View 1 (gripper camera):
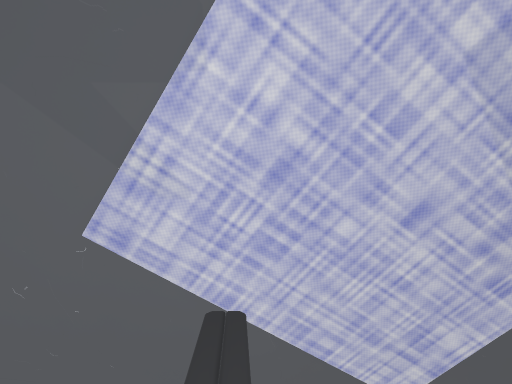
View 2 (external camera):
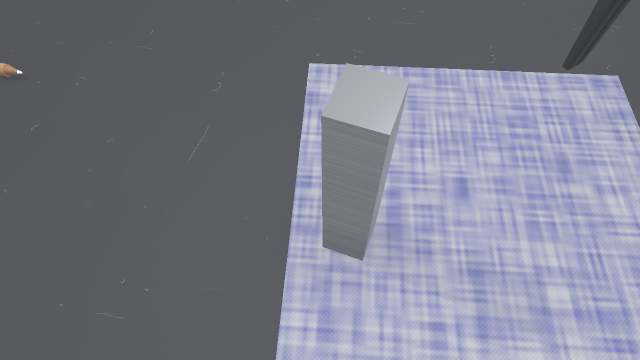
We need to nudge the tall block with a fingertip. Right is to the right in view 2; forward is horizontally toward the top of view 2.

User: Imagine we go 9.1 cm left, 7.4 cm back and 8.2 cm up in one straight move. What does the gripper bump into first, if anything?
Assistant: Nothing
